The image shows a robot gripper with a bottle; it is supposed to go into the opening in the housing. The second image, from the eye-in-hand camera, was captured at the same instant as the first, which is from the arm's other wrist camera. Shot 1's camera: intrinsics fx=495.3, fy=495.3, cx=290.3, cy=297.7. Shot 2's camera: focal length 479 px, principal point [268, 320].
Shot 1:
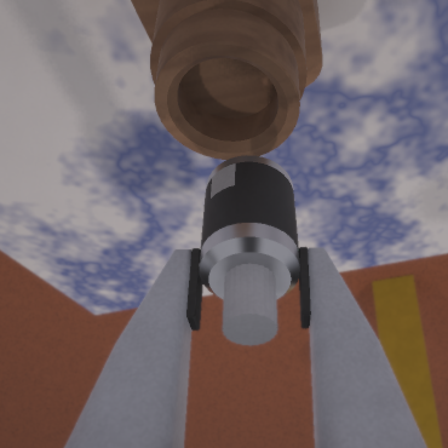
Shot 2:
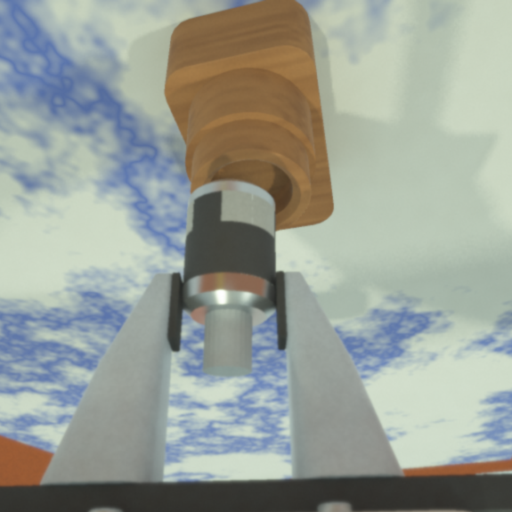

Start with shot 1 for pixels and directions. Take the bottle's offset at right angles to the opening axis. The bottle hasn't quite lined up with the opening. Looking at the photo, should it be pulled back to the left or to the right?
It should be pulled back to the left.
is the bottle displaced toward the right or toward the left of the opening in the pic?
toward the right
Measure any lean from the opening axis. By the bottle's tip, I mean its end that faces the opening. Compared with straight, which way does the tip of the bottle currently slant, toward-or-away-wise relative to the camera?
Away from the camera
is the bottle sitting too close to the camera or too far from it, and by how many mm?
too far from the camera, 11.7 mm
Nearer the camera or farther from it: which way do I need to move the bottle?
Nearer the camera.
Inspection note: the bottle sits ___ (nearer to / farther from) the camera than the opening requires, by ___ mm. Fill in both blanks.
Farther from, 11.7 mm
